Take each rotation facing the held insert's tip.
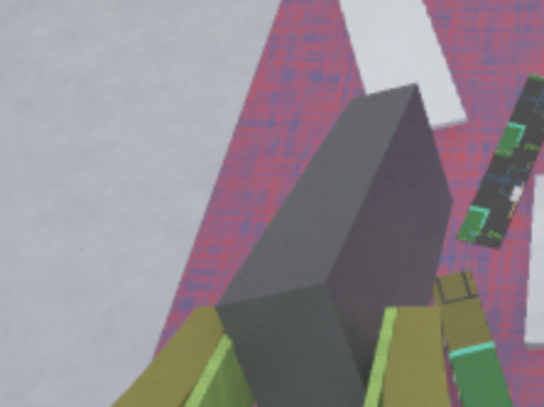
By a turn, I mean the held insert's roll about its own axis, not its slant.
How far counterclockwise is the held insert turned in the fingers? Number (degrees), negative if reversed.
-15
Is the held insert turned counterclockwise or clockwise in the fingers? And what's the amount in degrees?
clockwise, 15 degrees
